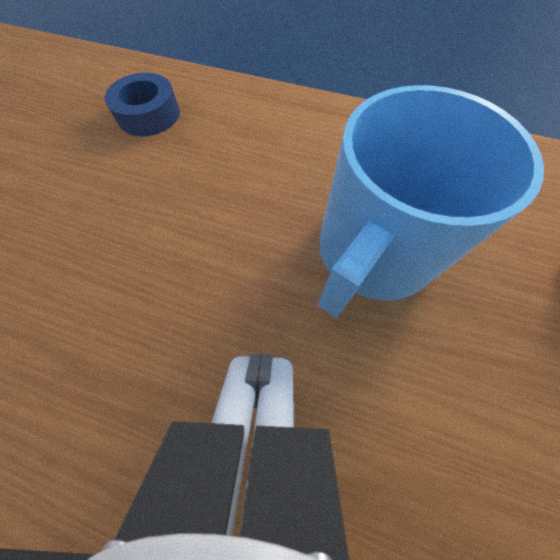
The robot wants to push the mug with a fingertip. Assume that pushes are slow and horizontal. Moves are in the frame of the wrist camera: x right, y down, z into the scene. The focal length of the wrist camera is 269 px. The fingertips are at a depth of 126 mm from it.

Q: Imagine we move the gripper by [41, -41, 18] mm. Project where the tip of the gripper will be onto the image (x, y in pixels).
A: [340, 278]

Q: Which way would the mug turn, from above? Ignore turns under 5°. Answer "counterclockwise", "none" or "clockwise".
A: none

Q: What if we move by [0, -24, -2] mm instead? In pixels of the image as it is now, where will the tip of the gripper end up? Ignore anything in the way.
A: [261, 316]
